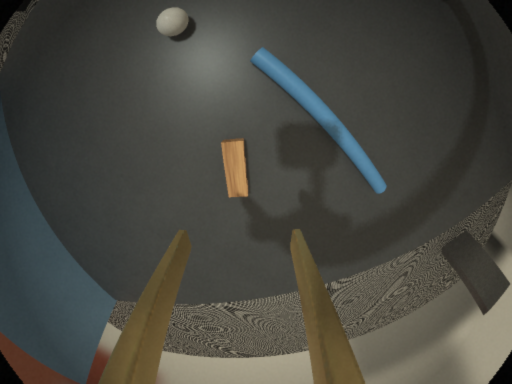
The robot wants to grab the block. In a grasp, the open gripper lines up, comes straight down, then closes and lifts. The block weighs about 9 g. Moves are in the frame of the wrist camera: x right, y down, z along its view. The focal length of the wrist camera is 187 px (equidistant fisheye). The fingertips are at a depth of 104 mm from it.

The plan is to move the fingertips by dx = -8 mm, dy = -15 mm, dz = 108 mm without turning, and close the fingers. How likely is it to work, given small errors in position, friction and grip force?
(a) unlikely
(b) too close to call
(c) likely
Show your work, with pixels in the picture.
Open fingertips: [214, 202] and [266, 201]
Their height above the table: 5 mm
Way in: clear.
Between the pads: nothing. They close 3 mm to the side of it.
Answer: a

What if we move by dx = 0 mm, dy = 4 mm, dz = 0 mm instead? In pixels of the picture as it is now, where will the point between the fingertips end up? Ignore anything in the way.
[239, 246]

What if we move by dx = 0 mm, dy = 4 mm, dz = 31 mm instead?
[242, 233]

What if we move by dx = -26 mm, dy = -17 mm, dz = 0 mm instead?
[194, 209]

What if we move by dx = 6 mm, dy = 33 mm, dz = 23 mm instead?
[251, 274]
